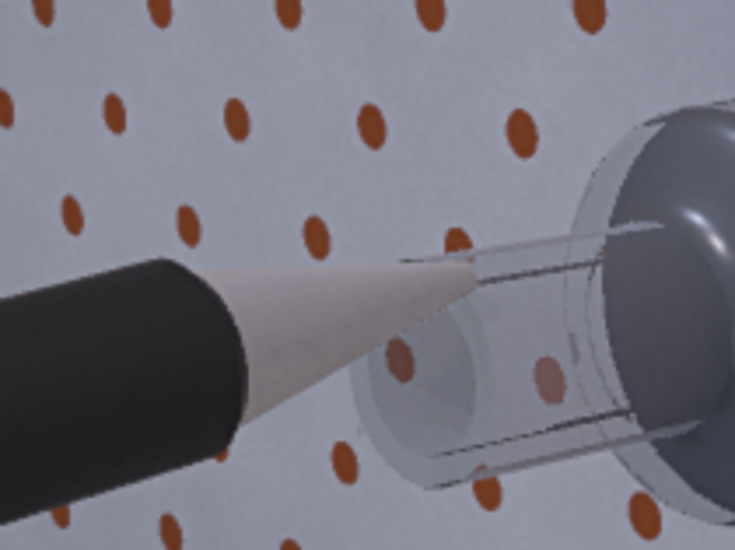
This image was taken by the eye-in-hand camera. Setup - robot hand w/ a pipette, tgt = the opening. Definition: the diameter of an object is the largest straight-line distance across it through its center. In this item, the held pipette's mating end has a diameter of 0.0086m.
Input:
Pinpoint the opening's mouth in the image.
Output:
(420, 374)
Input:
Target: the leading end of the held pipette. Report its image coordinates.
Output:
(467, 276)
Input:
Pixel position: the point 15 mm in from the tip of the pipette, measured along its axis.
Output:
(228, 345)
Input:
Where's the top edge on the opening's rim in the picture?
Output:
(406, 292)
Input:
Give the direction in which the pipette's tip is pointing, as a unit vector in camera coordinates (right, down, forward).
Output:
[0.66, -0.21, 0.72]
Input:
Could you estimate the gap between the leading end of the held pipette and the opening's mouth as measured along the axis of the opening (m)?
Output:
0.0002
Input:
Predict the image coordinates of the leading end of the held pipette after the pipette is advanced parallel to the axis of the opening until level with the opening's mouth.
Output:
(470, 275)
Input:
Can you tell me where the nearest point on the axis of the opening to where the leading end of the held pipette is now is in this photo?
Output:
(417, 375)
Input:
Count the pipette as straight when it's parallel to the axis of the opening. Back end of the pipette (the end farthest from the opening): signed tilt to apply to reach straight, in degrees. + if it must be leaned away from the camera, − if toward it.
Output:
-4°
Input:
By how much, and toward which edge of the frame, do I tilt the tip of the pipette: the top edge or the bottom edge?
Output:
5° toward the bottom edge
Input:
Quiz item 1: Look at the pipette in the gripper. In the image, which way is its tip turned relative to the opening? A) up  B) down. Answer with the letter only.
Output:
A
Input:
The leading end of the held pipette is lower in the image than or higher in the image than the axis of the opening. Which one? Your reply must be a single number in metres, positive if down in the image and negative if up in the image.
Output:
-0.0048
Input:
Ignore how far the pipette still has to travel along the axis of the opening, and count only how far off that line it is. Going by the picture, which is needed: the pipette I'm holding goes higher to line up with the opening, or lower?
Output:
lower
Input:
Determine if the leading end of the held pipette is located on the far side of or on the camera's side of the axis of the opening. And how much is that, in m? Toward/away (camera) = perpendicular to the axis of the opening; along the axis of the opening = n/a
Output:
0.0057 m to the camera's side
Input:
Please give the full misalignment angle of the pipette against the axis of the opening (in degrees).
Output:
7
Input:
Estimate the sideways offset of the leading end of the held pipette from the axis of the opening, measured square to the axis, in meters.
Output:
0.0075
